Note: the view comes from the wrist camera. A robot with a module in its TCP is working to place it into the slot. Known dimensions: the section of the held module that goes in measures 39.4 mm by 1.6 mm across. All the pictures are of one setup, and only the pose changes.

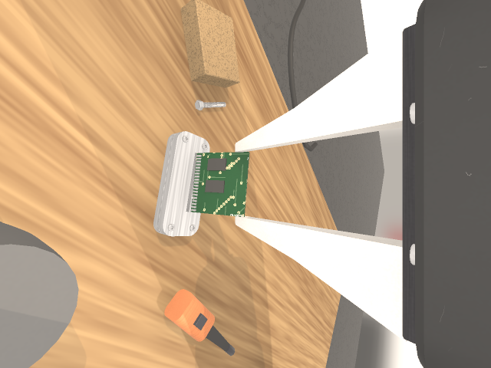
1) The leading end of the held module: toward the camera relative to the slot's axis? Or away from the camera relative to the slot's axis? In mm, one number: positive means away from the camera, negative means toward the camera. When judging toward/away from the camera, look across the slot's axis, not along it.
0
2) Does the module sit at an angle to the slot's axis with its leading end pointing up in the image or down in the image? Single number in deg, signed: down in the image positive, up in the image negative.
-1
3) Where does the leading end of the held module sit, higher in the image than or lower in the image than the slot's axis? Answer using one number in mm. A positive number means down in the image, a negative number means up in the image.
0
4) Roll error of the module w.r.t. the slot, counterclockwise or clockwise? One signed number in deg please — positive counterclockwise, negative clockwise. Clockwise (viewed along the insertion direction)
2
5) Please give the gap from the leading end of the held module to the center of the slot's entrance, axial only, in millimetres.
2 mm

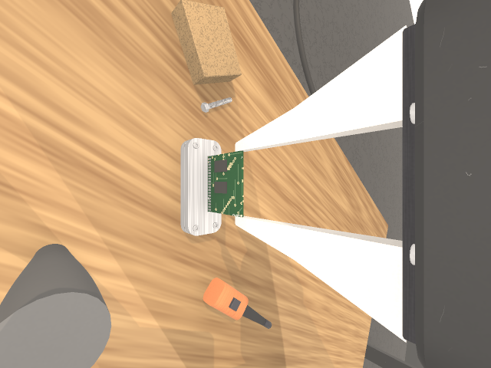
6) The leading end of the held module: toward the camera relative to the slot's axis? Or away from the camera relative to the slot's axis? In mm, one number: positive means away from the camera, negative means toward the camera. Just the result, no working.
0
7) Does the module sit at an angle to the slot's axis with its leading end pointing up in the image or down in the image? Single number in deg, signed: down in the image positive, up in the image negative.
0
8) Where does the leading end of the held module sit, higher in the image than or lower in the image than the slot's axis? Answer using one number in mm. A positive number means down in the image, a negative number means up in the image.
0
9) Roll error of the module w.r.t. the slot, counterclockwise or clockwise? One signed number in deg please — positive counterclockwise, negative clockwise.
0
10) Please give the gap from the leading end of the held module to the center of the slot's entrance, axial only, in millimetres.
0 mm

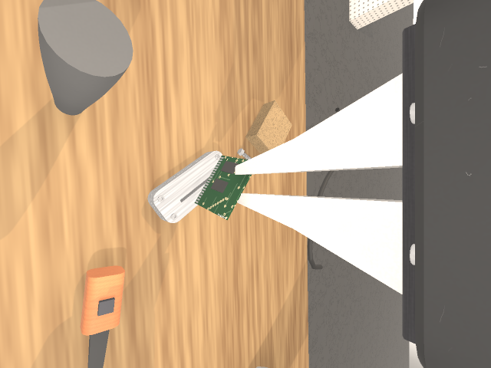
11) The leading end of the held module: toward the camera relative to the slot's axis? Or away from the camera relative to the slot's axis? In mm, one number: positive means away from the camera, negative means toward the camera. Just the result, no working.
-3
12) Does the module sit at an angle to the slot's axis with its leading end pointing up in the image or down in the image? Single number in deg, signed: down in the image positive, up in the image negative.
-10
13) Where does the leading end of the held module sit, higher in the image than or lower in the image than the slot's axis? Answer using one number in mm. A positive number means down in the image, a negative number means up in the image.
-5
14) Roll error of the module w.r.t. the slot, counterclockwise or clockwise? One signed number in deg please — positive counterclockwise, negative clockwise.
27
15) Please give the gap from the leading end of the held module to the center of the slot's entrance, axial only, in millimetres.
16 mm

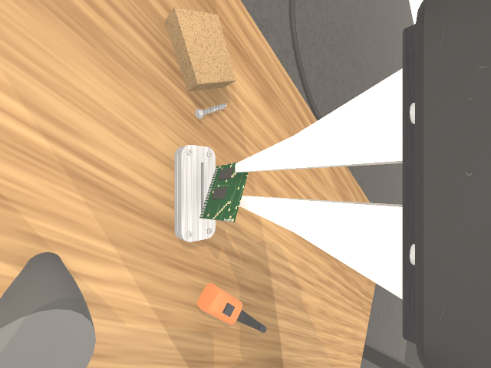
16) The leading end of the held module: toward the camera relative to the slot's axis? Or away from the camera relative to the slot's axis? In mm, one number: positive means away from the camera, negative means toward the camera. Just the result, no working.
3
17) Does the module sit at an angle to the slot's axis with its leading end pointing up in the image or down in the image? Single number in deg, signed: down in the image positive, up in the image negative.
3
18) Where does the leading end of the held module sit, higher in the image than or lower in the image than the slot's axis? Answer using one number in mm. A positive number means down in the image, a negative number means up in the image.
1
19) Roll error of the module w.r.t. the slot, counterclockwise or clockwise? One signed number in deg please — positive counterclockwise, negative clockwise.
-23
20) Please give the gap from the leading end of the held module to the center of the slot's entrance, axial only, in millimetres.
4 mm

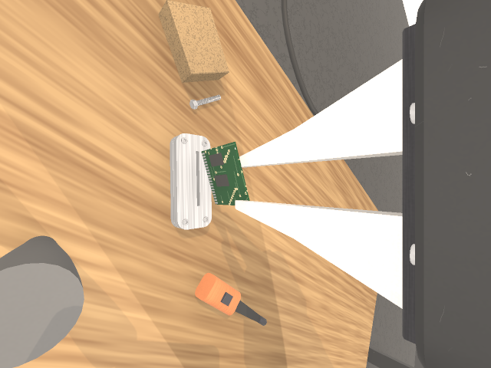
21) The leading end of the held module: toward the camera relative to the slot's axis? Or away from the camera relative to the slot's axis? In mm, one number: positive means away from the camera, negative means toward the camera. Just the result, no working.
5
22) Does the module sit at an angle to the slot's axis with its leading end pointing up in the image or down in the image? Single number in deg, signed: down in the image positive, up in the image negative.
0
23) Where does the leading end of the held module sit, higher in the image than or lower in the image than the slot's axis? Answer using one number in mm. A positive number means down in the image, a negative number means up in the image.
1
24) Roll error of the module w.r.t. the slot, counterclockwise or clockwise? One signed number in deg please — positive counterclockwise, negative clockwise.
16
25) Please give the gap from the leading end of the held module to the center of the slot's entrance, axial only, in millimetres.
7 mm

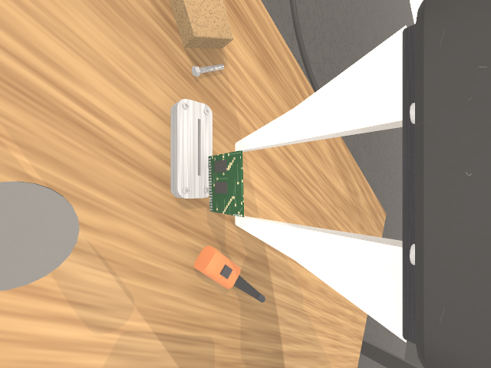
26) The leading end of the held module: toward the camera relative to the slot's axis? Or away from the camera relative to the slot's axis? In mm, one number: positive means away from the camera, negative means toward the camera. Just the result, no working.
3
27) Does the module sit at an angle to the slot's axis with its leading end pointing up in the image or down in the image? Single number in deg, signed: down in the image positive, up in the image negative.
0
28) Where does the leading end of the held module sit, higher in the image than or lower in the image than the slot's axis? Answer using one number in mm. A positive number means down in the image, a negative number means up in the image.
27
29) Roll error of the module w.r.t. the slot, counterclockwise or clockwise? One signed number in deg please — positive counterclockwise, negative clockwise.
2
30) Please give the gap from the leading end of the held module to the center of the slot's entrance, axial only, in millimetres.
2 mm

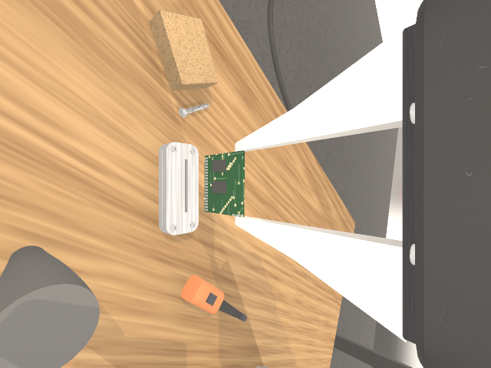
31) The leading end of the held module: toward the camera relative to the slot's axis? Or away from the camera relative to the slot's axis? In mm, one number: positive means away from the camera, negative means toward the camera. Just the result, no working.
3
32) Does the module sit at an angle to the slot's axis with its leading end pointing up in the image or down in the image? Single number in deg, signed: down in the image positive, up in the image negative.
0
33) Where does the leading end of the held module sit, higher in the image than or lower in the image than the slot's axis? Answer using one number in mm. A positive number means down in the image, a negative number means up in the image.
-2
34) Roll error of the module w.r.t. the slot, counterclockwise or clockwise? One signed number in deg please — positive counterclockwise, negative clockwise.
0
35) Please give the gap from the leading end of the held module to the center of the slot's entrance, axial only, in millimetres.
19 mm
